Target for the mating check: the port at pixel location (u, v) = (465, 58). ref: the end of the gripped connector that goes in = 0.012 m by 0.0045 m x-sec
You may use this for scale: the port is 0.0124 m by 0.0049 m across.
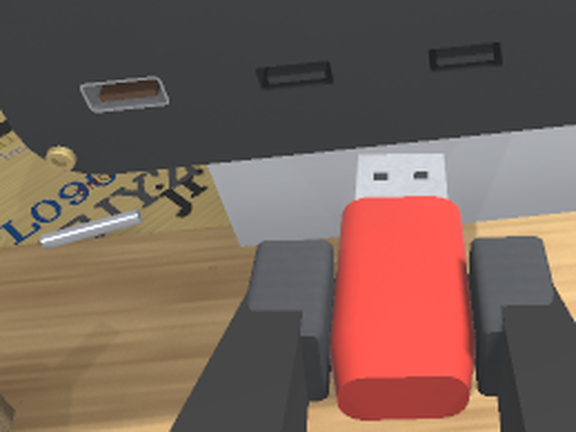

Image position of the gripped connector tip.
(400, 166)
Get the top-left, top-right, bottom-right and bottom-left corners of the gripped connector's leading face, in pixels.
(357, 153), (443, 152), (443, 179), (358, 180)
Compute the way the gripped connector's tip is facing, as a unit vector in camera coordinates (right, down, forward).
[-0.06, -0.56, 0.83]
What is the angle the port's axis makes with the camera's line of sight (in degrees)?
36
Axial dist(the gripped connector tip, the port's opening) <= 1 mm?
No
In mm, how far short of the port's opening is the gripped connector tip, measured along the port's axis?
27.2 mm
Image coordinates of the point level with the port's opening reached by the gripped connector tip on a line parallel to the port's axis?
(397, 53)
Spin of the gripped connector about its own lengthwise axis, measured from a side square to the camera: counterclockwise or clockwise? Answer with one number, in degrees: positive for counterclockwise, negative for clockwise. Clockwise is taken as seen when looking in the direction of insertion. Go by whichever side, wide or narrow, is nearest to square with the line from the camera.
0
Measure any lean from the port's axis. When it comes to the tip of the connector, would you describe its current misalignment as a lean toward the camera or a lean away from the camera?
Away
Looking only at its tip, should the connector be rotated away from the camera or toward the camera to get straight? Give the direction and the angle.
Toward the camera, 10°
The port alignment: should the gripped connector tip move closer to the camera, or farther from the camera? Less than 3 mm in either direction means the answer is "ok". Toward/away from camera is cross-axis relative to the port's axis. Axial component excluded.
ok
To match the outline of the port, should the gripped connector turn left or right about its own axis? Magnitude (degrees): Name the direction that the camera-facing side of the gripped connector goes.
7° left
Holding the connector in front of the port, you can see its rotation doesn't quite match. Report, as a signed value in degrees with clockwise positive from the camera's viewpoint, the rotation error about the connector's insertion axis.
+7 degrees
